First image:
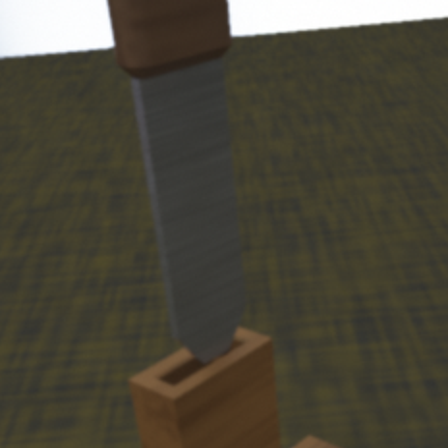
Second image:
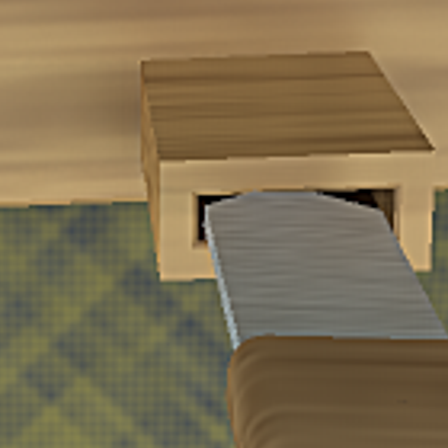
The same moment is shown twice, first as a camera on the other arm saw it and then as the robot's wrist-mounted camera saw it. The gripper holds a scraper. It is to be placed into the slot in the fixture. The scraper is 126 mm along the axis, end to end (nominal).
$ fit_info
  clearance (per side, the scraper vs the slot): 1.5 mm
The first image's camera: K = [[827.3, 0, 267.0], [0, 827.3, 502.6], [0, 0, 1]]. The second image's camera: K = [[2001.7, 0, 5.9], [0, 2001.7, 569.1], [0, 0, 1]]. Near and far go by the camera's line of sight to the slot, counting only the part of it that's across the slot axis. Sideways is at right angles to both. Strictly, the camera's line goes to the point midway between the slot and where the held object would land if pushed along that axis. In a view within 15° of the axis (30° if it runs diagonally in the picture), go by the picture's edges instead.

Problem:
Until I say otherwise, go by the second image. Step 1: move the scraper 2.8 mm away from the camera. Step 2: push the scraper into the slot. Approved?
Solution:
Not yet. Turn the scraper 3.9° counterclockwise, as seen from its back end. Then make that move, and push it straight in.
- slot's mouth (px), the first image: (202, 358)
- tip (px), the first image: (214, 356)
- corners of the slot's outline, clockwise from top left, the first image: (156, 376), (227, 334), (245, 340), (174, 384)
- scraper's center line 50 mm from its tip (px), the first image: (181, 94)
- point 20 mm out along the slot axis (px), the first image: (189, 266)
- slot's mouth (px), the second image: (295, 216)
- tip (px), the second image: (284, 196)
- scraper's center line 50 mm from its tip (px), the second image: (346, 359)
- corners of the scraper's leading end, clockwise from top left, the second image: (253, 191), (316, 192), (315, 202), (252, 200)
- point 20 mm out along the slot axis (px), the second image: (318, 274)
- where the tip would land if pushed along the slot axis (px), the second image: (283, 195)
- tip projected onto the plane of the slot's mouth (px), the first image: (215, 358)
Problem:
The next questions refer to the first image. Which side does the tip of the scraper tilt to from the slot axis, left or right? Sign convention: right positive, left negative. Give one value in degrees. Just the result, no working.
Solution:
0.0
